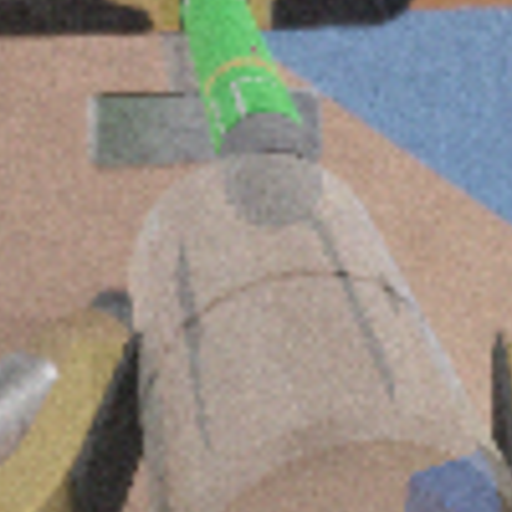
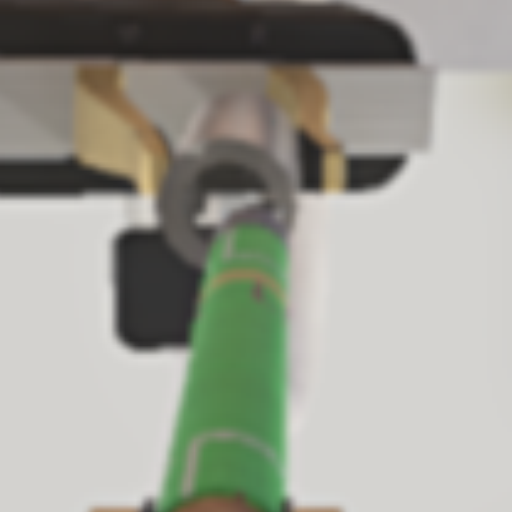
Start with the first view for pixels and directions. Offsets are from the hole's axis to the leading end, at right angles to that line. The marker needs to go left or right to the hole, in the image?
Left
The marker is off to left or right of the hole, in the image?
Right
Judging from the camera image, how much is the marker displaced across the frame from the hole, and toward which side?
5 mm toward the right
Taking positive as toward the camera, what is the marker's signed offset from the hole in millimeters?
-3 mm
